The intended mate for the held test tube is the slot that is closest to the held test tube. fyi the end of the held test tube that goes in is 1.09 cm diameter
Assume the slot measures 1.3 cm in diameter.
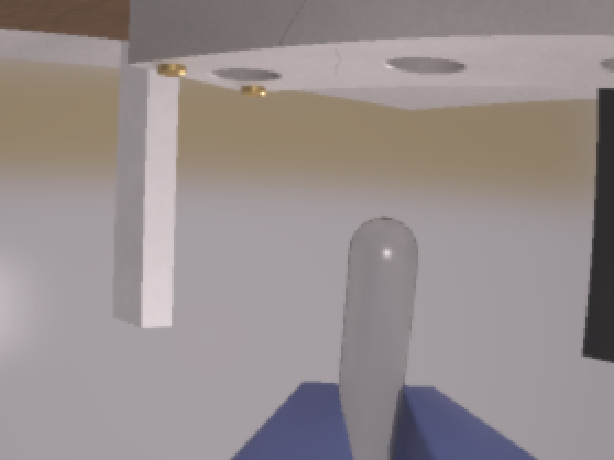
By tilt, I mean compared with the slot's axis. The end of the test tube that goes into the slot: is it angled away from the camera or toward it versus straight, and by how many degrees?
Toward the camera, 12°
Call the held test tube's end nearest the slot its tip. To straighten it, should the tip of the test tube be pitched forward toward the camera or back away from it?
The tip should be pitched back away from the camera.
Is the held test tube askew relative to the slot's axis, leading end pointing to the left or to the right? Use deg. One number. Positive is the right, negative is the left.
2
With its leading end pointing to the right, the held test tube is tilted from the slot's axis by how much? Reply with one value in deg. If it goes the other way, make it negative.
2
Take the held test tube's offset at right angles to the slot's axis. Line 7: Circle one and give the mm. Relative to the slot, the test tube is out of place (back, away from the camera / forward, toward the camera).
Forward, toward the camera, 8 mm
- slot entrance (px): (425, 65)
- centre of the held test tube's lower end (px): (386, 218)
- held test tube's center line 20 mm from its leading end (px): (375, 341)
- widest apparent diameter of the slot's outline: 80 px
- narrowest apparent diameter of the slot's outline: 15 px
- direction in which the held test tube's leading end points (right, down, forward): [0.01, -0.93, -0.38]
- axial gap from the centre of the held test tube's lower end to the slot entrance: 25 mm
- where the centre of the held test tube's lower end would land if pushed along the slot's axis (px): (391, 54)
